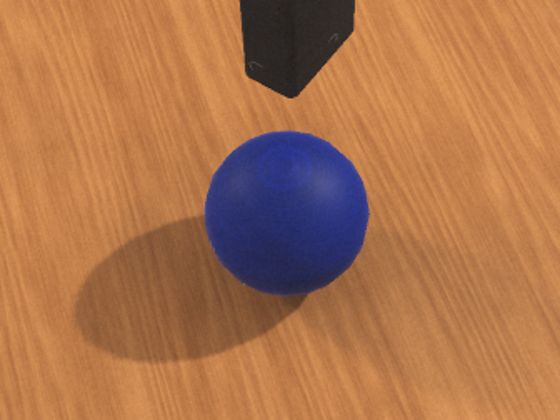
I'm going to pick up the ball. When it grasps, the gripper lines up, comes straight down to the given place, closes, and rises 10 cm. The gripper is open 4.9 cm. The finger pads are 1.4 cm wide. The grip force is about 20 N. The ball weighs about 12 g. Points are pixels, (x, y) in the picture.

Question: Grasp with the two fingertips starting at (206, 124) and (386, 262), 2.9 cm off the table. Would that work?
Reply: No
